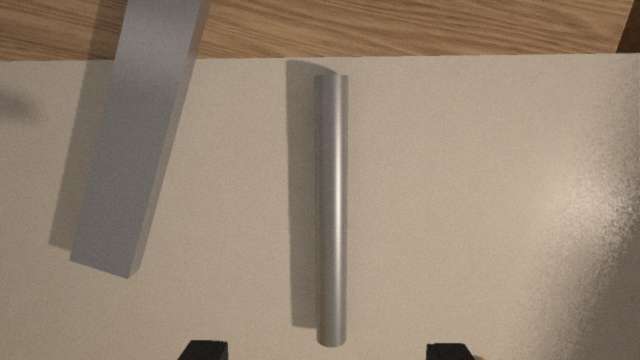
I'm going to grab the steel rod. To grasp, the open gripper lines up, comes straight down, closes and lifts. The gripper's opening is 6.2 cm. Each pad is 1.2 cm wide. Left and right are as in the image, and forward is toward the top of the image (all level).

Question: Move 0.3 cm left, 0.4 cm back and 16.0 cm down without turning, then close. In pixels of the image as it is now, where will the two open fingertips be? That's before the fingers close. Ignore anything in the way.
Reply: (279, 219) and (366, 219)

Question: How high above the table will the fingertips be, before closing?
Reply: 0.5 cm

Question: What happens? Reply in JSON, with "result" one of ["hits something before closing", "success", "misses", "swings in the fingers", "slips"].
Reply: {"result": "success"}

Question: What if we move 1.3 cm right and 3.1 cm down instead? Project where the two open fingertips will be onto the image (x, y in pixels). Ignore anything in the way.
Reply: (281, 307) and (440, 309)

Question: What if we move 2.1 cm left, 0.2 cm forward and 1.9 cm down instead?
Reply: (183, 317) and (354, 319)

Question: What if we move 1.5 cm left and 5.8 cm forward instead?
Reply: (167, 178) and (383, 179)
